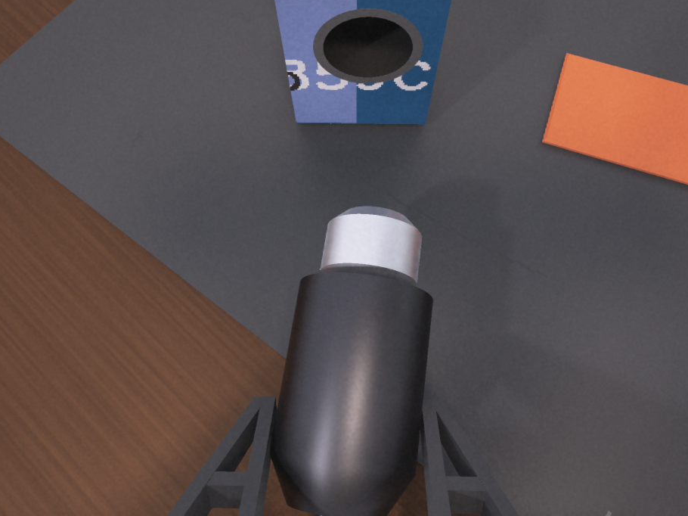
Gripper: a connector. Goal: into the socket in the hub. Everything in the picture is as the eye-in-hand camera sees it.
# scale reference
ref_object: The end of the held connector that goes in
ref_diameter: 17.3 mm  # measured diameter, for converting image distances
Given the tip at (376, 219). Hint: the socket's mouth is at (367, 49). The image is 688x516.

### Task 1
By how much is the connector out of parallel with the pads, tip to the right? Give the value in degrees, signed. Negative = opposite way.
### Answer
7
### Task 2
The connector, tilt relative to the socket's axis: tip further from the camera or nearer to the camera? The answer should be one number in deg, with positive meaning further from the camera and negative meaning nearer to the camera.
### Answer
-2
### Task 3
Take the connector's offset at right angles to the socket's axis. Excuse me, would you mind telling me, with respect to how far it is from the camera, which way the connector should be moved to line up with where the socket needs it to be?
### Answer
Nearer the camera
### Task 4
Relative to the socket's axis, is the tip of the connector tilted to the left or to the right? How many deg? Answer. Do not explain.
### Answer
7° right
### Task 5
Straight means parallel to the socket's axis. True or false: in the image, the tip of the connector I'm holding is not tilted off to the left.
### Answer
True
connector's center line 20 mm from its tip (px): (361, 326)
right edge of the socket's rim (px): (412, 48)
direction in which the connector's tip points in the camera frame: [0.15, -0.94, 0.32]
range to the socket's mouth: 11.9 cm
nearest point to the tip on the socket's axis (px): (366, 210)
